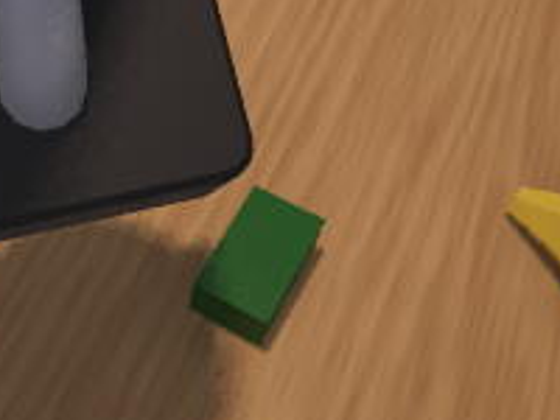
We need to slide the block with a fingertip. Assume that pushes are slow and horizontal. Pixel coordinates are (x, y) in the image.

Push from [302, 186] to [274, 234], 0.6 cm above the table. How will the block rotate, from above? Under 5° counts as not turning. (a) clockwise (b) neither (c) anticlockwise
b
